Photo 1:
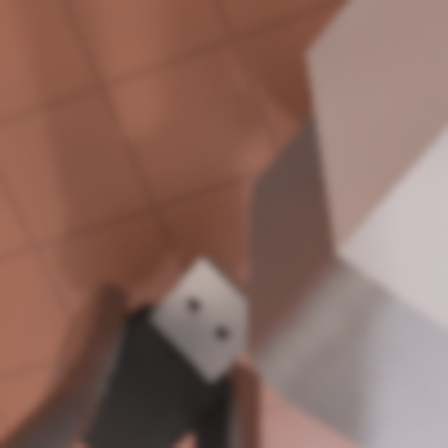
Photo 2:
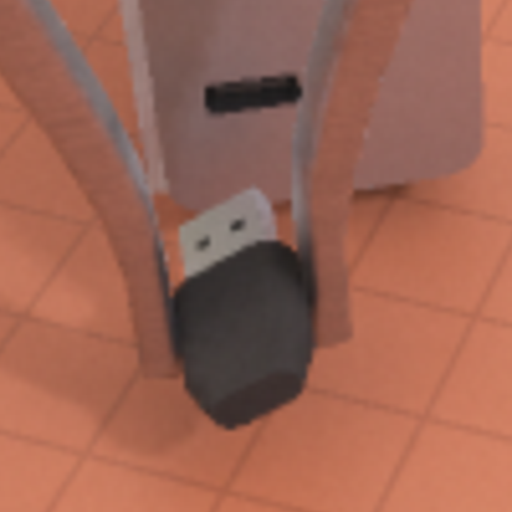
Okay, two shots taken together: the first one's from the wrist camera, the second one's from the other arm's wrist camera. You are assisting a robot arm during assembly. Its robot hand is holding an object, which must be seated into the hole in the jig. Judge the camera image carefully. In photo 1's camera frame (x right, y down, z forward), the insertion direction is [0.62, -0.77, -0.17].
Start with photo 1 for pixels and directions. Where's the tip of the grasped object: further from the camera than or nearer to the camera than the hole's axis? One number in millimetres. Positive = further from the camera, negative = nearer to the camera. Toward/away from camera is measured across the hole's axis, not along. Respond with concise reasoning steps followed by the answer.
Photo 1: leading end at [241, 286], hole at [337, 296]
Photo 2: leading end at [224, 215], hole at [253, 94]
Let g be the gap along the axis, d the offset away from photo 1's camera, and s the offset to the right in photo 1
s ≈ -9.6 mm
In photo 1 it looks 7.4 mm out along the axis: 0.94 g - 0.34 d - 0.01 s = 7.4
In photo 2 it looks 15.0 mm out along the axis: 0.63 g + 0.74 d - 0.22 s = 15.0
Solving: g = 10.8 mm, d = 8.3 mm
=> 8.3
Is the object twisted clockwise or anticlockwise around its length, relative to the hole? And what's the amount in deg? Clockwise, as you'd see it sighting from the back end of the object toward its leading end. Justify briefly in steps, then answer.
Across its leading end, its midline runs from [208, 254] to [274, 318]
Matched to the hole, that would run from [203, 260] to [277, 310]
So it's rolled about 26° anticlockwise
=> 26° anticlockwise
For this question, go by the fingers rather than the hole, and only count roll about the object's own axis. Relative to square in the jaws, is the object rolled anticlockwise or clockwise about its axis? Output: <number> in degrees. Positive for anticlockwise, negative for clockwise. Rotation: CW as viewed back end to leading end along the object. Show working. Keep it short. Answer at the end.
Across its leading end, its midline runs from [208, 254] to [274, 318]
Square in the fingers, that would run from [203, 260] to [277, 310]
So it's rolled about 26° anticlockwise
=> 26
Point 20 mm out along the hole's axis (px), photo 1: [233, 405]
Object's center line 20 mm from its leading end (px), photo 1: [151, 384]
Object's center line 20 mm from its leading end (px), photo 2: [242, 321]
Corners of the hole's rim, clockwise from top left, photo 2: [203, 86], [299, 72], [302, 102], [207, 116]
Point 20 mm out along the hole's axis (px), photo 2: [273, 193]
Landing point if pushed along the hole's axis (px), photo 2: [215, 163]
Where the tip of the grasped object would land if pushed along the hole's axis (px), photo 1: [293, 227]
